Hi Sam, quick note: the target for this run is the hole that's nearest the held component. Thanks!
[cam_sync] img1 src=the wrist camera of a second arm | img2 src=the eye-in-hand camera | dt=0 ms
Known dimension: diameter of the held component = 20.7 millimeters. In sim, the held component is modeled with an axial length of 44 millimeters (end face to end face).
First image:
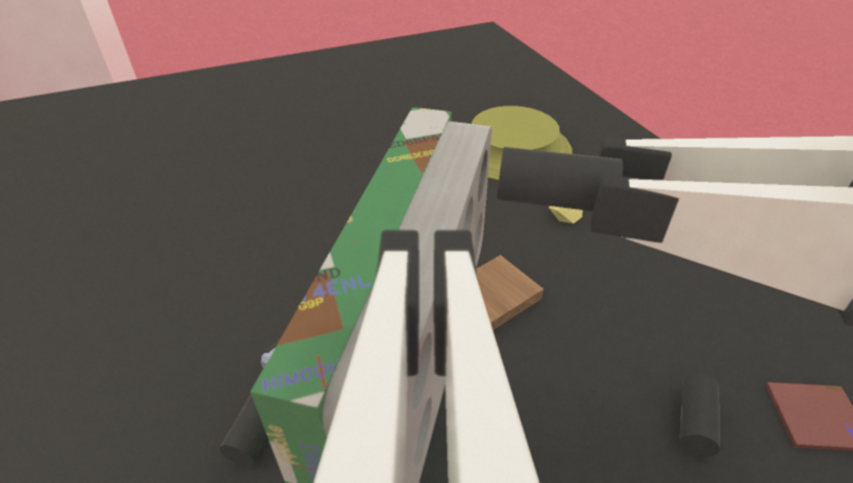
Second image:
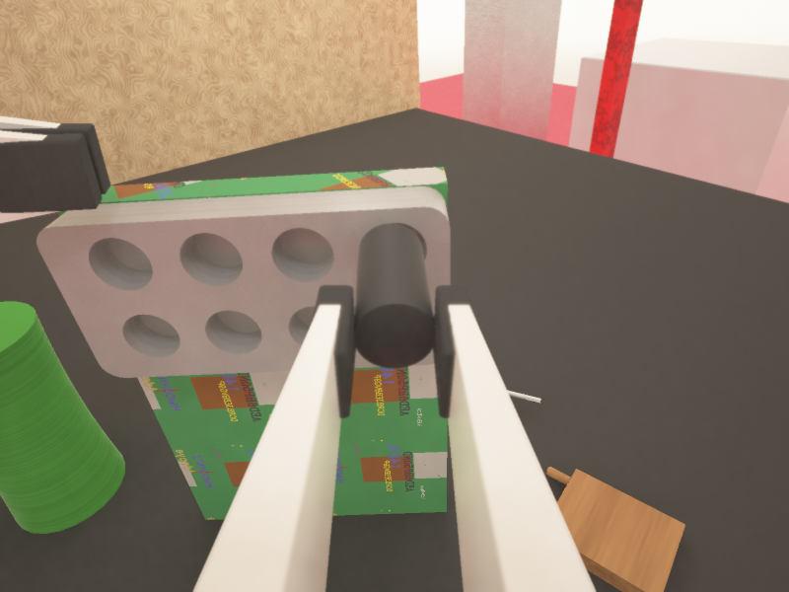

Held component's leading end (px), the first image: (500, 173)
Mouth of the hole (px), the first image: (482, 176)
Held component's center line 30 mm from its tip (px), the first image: (579, 182)
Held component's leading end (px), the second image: (390, 252)
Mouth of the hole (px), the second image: (395, 251)
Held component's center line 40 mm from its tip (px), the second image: (394, 328)
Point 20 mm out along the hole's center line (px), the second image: (395, 283)
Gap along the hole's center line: 7.2 mm
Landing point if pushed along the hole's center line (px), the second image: (390, 242)
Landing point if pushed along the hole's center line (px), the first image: (482, 170)
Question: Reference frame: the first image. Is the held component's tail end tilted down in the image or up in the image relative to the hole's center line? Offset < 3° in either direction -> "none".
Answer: none
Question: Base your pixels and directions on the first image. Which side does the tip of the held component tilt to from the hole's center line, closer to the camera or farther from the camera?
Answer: Closer
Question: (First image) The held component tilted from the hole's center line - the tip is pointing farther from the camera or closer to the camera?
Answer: Closer
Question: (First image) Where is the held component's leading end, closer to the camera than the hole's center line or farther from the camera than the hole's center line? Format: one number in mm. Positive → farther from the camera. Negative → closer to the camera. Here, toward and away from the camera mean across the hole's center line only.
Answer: -3.3
